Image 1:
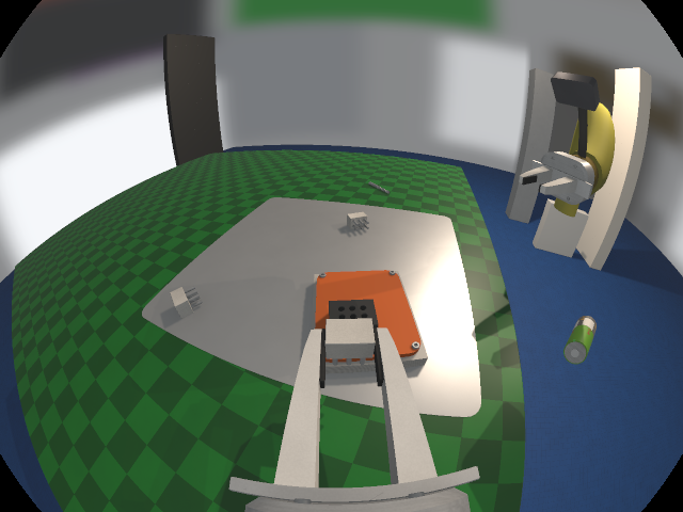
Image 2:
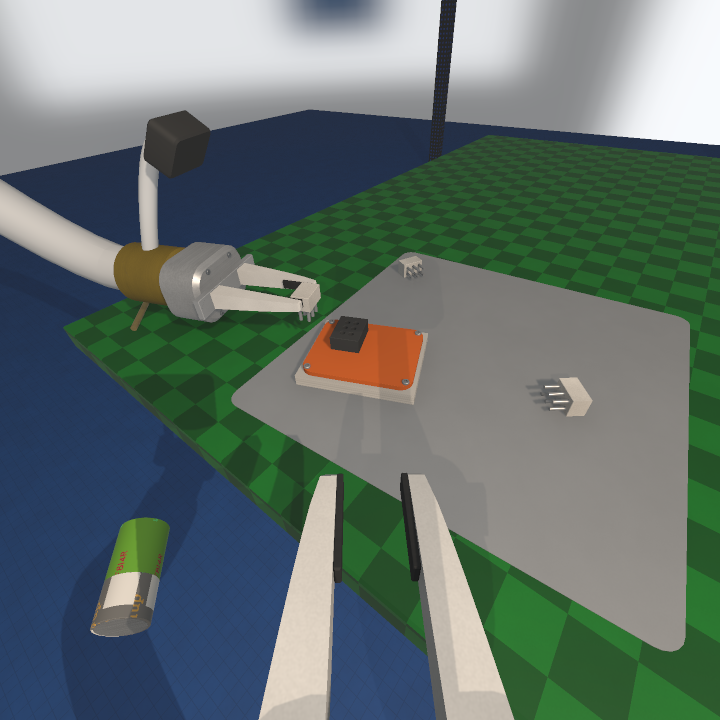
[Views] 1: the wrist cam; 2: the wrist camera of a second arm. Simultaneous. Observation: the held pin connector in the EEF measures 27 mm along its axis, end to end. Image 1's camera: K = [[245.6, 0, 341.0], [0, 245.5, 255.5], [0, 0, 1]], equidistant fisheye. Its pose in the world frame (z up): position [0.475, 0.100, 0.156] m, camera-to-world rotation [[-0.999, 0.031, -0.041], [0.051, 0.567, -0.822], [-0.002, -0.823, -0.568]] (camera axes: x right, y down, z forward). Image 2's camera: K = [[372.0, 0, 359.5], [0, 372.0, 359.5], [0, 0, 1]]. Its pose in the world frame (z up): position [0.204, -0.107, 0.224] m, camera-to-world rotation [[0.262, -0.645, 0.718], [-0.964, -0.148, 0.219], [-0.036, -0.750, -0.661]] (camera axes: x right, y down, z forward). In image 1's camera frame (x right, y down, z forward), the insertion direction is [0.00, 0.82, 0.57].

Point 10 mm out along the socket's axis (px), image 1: [352, 302]
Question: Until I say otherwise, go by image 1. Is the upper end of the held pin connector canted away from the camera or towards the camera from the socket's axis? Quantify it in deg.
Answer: 0 degrees
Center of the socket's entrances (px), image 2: [349, 327]
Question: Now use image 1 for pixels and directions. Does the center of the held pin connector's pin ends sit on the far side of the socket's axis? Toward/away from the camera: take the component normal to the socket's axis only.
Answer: No
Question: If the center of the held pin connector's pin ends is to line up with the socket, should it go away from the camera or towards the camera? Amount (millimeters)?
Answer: Away, 41.2 mm
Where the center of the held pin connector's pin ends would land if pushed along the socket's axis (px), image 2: [309, 318]
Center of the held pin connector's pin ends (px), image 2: [308, 315]
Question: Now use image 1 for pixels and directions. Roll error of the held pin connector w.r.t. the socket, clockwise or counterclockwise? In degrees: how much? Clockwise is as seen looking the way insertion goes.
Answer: Clockwise, 2 degrees
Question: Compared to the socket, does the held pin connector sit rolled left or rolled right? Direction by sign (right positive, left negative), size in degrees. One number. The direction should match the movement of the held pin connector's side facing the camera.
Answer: -2
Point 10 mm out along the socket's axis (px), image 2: [348, 318]
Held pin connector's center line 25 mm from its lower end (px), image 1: [349, 332]
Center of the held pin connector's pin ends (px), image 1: [348, 357]
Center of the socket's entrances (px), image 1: [352, 312]
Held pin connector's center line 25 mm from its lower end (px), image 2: [305, 291]
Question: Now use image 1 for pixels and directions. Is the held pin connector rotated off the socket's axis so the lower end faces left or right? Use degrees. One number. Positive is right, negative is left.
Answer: 0
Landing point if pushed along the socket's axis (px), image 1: [348, 360]
